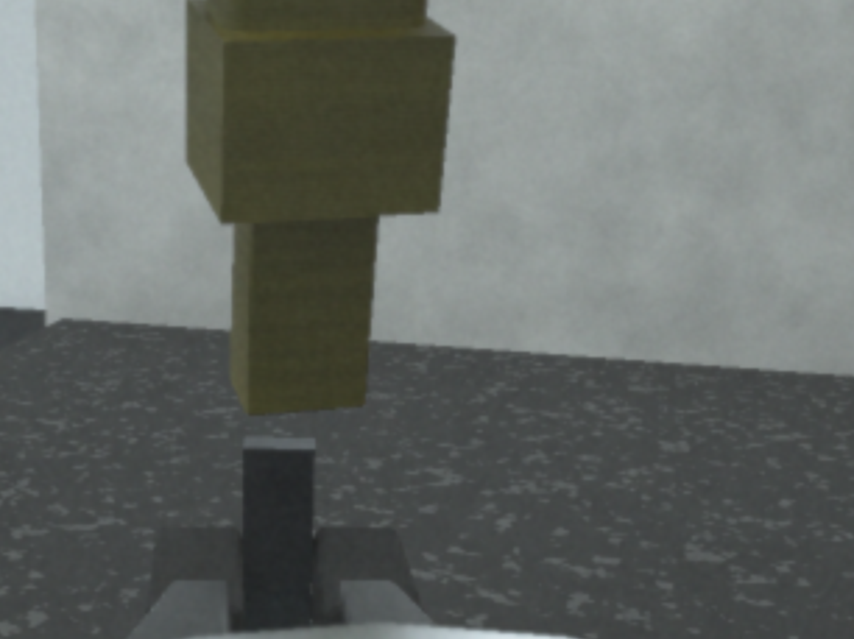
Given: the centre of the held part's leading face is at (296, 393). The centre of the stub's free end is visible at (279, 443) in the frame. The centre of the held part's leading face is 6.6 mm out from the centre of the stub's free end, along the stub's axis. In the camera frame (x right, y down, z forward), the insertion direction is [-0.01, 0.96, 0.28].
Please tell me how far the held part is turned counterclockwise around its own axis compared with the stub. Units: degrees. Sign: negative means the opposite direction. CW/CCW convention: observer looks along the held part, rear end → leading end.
15
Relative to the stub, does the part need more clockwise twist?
Yes.
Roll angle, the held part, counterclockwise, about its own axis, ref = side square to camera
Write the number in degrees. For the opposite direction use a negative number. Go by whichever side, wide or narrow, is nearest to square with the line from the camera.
15
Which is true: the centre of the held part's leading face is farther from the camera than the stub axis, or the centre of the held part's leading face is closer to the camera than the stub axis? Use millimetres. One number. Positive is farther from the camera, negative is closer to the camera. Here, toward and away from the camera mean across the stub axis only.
-3.5
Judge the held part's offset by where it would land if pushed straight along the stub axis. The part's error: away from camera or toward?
Toward the camera.
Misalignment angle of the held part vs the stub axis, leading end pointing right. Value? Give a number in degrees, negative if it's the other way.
-1
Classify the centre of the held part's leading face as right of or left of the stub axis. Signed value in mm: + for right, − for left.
1.7
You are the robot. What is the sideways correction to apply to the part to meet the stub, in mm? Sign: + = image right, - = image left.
-1.7 mm
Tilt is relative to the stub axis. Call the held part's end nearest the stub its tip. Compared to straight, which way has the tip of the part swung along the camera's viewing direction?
Away from the camera
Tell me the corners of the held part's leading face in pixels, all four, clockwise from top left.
(228, 378), (343, 370), (366, 408), (246, 418)
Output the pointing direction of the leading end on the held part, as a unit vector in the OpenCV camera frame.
[-0.02, 0.89, 0.46]
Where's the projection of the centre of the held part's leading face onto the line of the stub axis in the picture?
(280, 384)
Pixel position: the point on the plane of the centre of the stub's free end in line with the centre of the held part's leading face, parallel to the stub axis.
(295, 453)
